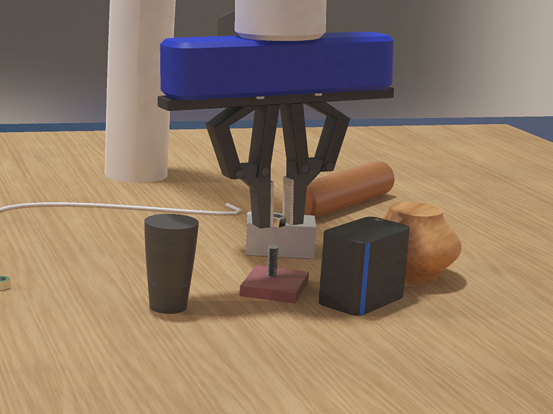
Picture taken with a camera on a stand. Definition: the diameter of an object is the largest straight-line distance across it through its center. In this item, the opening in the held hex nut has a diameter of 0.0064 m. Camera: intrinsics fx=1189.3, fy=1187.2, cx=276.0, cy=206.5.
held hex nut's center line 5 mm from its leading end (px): [276, 215]
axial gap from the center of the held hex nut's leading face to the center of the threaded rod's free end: 13.4 mm
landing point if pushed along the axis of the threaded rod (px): [274, 247]
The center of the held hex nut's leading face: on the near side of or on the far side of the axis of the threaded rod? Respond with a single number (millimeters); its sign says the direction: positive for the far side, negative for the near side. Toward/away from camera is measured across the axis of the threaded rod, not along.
-0.8
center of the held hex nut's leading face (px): [275, 224]
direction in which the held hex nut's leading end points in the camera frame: [-0.14, 0.94, 0.32]
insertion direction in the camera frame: [-0.06, 0.96, 0.27]
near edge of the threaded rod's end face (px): [273, 248]
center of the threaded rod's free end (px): [273, 246]
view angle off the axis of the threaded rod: 72.5°
